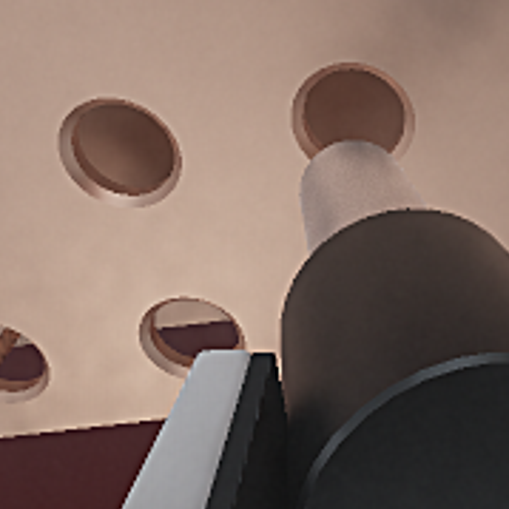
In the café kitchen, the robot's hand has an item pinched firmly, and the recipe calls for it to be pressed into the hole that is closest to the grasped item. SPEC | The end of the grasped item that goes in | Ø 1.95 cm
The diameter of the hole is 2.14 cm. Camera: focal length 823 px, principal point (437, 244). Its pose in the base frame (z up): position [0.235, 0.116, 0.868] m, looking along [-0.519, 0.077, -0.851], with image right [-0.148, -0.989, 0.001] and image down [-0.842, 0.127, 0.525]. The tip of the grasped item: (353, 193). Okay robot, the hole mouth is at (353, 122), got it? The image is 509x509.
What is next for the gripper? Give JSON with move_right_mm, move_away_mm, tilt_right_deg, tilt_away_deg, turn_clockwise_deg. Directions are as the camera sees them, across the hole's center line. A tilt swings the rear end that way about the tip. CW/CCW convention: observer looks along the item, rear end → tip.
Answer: {"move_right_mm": -2.8, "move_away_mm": -2.7, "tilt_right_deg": -8, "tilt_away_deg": 15, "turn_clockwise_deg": 0}
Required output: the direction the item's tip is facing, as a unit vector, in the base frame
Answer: [-0.18, 0.23, -0.96]
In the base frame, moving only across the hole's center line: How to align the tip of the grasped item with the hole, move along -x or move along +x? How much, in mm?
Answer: +x, 3.5 mm
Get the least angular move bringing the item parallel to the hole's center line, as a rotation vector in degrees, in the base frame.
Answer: [-13, -11, 0]
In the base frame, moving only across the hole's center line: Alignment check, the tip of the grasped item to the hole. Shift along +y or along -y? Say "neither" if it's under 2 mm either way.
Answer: neither
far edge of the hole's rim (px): (344, 168)
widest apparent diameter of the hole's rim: 105 px
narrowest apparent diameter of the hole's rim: 95 px
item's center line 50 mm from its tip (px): (395, 297)
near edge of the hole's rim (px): (362, 73)
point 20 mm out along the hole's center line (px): (343, 165)
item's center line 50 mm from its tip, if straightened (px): (320, 375)
